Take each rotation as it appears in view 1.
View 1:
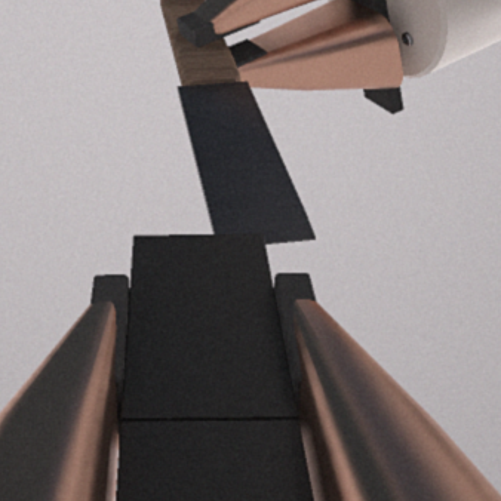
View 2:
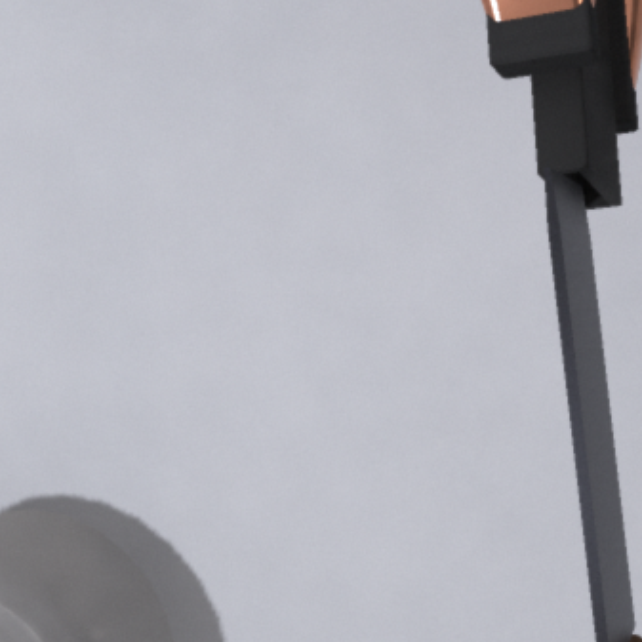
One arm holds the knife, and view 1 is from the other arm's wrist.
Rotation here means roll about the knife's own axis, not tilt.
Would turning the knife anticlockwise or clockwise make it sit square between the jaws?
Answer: Anticlockwise
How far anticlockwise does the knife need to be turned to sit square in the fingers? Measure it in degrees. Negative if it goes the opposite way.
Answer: 12
